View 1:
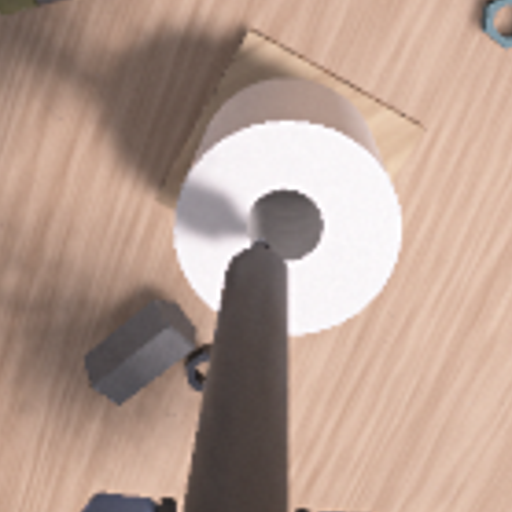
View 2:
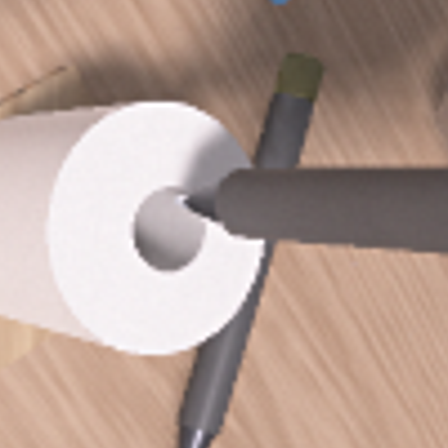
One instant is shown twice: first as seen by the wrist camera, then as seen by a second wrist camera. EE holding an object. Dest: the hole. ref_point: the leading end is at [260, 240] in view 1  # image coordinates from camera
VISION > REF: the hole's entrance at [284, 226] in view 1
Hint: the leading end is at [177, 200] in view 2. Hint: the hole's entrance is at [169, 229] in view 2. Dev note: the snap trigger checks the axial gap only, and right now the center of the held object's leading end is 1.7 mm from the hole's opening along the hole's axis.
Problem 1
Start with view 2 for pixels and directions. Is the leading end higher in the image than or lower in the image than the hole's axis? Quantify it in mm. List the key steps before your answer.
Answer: Leading end at [177, 200], hole at [169, 229]
Gap along the axis ≈ 1.7 mm
Pushed straight in, it lands at [172, 200]
Its miss has a component of 29.5 px toward the top of the picture
Scale that way ≈ 5.42 px/mm
Offset = 29.5 / 5.42 = 5.4 mm
Answer: higher, 5.4 mm
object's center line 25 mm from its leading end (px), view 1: [256, 287]
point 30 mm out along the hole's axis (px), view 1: [283, 281]
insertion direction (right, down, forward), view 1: [-0.01, -0.31, 0.95]
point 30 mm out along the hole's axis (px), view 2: [272, 237]
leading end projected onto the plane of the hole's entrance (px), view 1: [261, 237]

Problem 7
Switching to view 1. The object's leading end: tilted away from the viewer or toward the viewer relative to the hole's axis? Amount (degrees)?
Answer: 0°

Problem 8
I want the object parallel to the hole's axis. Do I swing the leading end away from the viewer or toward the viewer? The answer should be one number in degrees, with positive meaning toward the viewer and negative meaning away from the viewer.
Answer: 0
